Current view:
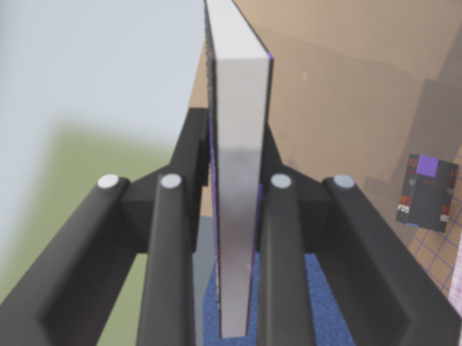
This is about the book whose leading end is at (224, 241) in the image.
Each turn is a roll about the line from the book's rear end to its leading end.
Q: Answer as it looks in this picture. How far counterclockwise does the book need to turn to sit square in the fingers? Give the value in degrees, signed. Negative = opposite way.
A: -4.7

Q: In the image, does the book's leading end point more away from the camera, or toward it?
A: away
